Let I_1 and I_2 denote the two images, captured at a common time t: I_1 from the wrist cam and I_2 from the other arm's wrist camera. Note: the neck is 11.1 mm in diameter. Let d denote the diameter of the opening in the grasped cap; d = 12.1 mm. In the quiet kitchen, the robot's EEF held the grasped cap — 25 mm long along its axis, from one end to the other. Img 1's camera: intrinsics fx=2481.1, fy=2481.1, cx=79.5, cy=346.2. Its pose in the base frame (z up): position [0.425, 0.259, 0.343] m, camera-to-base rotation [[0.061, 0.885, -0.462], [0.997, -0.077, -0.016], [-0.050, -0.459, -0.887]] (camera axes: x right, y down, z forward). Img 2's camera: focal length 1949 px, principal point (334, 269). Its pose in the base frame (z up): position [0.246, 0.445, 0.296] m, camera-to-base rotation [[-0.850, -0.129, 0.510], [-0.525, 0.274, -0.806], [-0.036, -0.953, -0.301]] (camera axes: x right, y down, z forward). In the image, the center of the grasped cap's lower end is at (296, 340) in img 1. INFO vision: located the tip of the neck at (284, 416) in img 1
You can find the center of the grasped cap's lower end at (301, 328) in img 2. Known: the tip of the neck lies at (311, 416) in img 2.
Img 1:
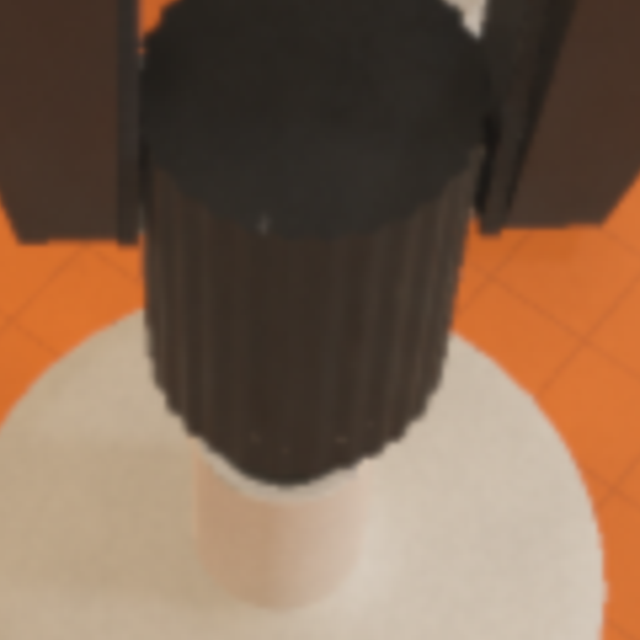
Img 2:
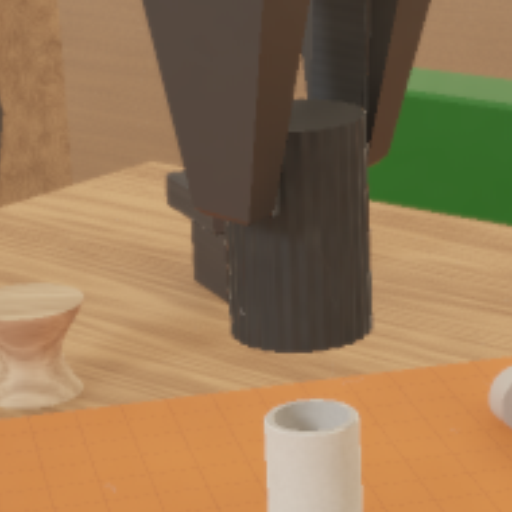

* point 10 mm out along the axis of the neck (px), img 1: (288, 337)
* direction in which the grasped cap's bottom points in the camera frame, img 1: [0.05, 0.46, 0.89]
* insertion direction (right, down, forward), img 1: [0.05, 0.46, 0.89]
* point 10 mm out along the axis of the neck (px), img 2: (308, 335)
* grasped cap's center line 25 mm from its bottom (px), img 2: (292, 116)
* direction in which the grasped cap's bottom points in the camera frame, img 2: [0.04, 0.95, 0.30]
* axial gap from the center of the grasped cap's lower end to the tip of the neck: 11 mm
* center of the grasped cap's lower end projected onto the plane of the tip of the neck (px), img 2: (305, 416)
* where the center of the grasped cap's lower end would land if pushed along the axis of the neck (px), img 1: (291, 425)
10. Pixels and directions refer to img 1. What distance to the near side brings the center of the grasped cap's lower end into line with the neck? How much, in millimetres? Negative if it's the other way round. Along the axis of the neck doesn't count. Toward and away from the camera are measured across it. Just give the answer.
-1
